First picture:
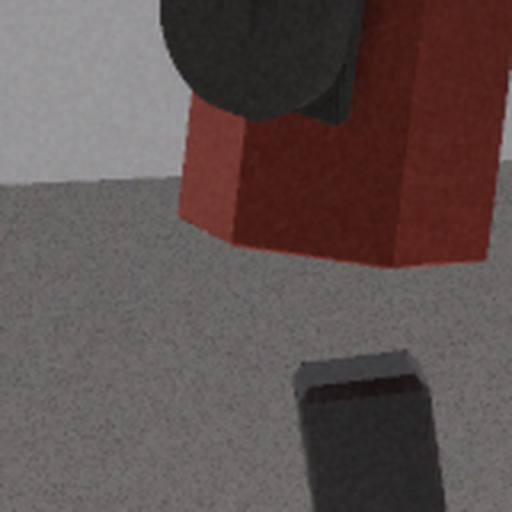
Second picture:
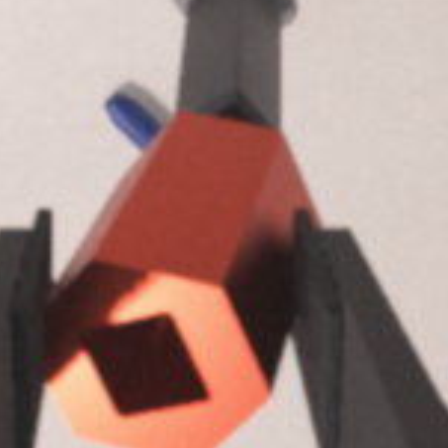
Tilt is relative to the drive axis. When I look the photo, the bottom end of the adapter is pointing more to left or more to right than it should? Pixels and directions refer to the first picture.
left
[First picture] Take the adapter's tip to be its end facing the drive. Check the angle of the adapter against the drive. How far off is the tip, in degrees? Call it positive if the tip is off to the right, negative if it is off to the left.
-14°
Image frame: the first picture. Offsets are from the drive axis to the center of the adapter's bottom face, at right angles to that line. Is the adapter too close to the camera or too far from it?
Too far
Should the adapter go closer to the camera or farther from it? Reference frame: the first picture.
Closer
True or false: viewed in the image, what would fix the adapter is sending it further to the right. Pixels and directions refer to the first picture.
True
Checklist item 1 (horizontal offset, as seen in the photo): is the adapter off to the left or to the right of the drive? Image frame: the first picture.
Left
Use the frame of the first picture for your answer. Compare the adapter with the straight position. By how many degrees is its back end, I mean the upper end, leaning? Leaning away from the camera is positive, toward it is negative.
+3°
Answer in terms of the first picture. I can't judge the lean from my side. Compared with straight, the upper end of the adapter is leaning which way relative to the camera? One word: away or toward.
away
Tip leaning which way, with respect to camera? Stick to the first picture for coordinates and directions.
Toward the camera.
